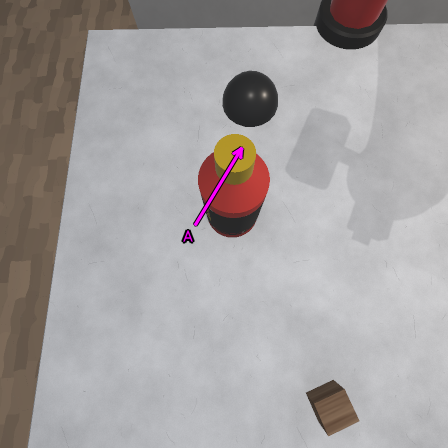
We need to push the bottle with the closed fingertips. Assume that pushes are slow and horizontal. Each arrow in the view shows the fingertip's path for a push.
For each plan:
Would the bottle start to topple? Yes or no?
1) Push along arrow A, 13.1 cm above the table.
Yes
